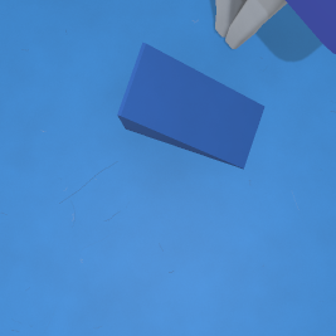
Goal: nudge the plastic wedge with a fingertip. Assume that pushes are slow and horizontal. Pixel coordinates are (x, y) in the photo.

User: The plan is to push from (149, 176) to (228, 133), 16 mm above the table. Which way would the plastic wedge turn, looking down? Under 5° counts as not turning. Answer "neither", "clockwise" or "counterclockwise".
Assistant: counterclockwise
